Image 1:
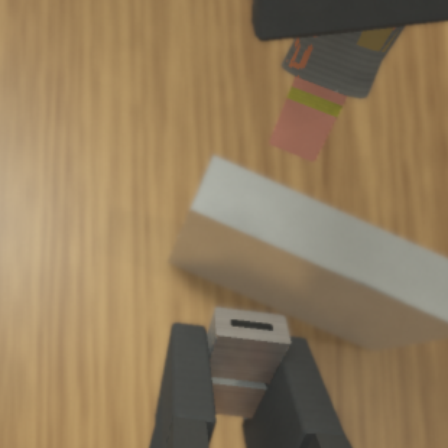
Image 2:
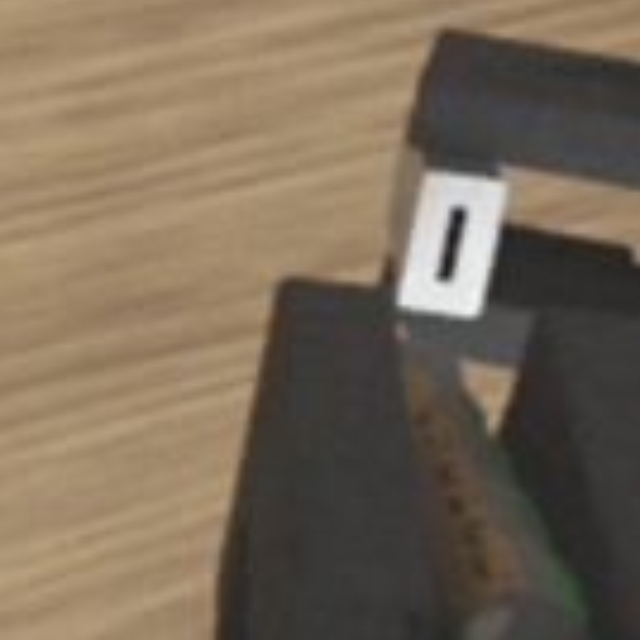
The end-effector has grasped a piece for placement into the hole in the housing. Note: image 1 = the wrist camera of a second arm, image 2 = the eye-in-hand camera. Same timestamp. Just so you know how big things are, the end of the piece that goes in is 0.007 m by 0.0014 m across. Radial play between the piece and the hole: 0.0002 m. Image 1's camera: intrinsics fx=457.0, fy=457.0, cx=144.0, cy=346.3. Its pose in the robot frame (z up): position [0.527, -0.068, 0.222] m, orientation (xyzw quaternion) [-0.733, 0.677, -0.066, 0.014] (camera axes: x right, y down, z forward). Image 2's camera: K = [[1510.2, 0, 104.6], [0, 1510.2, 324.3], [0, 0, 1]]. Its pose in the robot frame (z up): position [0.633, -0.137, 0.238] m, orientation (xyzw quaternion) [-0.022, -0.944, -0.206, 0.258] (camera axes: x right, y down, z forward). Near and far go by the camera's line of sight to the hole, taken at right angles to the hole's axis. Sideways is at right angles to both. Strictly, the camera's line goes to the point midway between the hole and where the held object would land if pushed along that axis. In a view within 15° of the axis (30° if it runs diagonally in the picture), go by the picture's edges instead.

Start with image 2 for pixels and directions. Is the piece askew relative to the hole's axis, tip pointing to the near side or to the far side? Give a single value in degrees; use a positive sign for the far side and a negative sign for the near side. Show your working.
If it were straight, the piece would be seen about 25° from end-on
It's seen about 22° from end-on
Its tail end leans 25 - 22 = 3° to the near side, so its tip points to the far side
Final answer: 3

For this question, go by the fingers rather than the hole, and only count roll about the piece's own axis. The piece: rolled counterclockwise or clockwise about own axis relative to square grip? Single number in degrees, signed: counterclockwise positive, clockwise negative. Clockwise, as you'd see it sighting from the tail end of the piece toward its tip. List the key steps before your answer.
Across its tip, its midline runs from x=348, y=402 to x=398, y=324
Square in the fingers, that would run from x=364, y=408 to x=381, y=319
So it's rolled about 22° clockwise
Final answer: -22

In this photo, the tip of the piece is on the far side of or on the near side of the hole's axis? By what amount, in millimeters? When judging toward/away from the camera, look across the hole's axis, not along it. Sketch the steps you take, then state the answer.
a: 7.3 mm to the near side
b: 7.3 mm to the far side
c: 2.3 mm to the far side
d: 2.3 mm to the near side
Image 2: tip at x=373, y=364, hole at x=451, y=245
Image 1: tip at x=291, y=151, hole at x=251, y=324
Let g be the gap along the axis, d the offset away from image 2's camera, and s the offset to the right in image 2
s ≈ -8.0 mm
In image 2 it looks 6.8 mm out along the axis: 0.36 g + 0.93 d + 0.08 s = 6.8
In image 1 it looks 24.8 mm out along the axis: 0.75 g - 0.43 d - 0.49 s = 24.8
Solving: g = 26.5 mm, d = -2.3 mm
Final answer: d

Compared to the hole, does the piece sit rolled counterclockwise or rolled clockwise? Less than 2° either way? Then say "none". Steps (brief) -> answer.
Across its tip, its midline runs from x=348, y=402 to x=398, y=324
Matched to the hole, that would run from x=365, y=408 to x=381, y=319
So it's rolled about 22° clockwise
Final answer: clockwise
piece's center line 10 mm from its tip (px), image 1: x=326, y=76
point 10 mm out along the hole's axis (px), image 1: x=269, y=279
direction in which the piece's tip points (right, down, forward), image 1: [-0.18, 0.61, 0.77]
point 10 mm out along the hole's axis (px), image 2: x=463, y=286
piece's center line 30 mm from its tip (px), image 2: x=447, y=559
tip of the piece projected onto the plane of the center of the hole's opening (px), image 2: x=358, y=241
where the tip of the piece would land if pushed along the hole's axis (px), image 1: x=242, y=293

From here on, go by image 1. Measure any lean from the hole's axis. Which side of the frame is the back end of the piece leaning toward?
Right

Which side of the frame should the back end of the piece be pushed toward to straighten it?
Left
